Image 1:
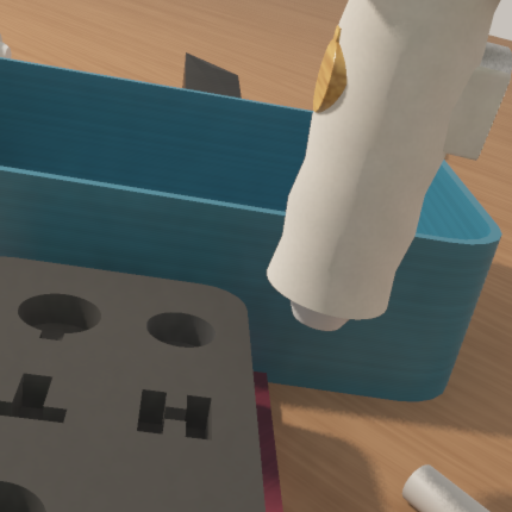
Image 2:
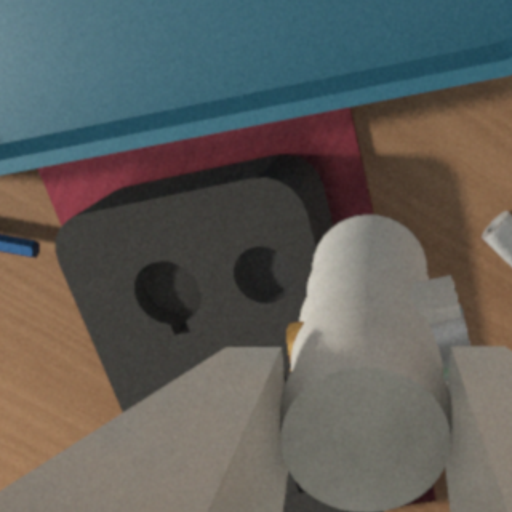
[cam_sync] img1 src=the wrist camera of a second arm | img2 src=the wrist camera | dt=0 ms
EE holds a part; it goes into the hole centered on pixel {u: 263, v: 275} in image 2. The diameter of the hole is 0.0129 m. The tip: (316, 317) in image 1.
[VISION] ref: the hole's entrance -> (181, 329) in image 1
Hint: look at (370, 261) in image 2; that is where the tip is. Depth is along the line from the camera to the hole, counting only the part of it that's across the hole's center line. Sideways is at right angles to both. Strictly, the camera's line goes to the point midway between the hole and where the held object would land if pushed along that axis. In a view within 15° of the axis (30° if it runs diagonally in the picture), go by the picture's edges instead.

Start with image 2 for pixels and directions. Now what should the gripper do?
Tilt the part's rear end 3° to the left, pivoting on its tip. Shift the part 19.2 mm to the left and 14.9 mm away from the viewer. Then slide it straight in.
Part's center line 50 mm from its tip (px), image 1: (411, 37)
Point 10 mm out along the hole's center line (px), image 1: (188, 280)
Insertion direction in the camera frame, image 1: [-0.17, 0.86, 0.49]
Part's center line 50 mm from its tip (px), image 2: (367, 369)
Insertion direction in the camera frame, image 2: [0.06, -0.48, 0.88]
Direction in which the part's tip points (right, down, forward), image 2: [-0.01, -0.48, 0.88]
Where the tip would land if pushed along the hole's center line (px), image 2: (372, 252)
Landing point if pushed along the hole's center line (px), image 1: (309, 345)
